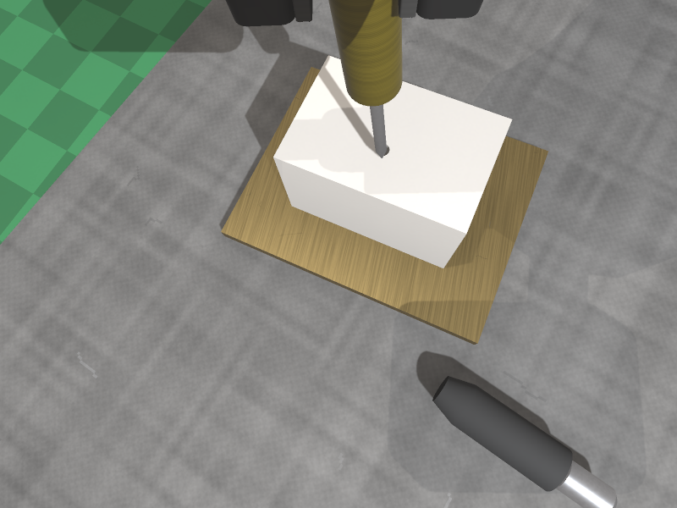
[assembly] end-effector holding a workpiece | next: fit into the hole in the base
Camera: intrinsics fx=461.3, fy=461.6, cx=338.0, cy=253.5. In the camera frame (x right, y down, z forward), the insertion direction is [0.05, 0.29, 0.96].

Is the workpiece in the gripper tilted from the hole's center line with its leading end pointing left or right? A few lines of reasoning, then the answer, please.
Leading end at [381, 157]
30 mm back along its center line: [373, 78]
If it were straight, that would be at [389, 74]
The difference has a component of 15.2 px left
At about 5.69 px/mm, that's 15.2 / 5.69 = 2.7 mm
Its back end leans asin(2.7 / 30) = 5° that way, so its leading end points right
So: Right
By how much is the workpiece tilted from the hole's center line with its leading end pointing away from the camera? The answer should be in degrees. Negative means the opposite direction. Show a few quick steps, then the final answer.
Leading end at [381, 157]
30 mm back along its center line: [373, 78]
If it were straight, that would be at [389, 74]
The difference has a component of 3.8 px closer to the camera
At about 4.83 px/mm, that's 3.8 / 4.83 = 0.8 mm
Its back end leans asin(0.8 / 30) = 2° that way, so its leading end points farther from the camera
So: +2
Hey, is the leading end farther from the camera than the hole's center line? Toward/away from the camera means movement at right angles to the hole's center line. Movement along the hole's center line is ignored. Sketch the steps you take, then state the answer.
Leading end at [381, 157], hole at [382, 149]
Gap along the axis ≈ 1.1 mm
Pushed straight in, it lands at [381, 159]
Its miss has a component of 10.3 px closer to the camera
Scale that way ≈ 3.72 px/mm
Offset = 10.3 / 3.72 = 2.8 mm
So: No
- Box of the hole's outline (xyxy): [375, 143, 389, 155]
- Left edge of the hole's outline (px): [375, 149]
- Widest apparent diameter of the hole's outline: 14 px
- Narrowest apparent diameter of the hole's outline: 13 px
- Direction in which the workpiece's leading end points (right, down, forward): [0.14, 0.27, 0.95]
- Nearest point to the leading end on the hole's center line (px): [382, 147]
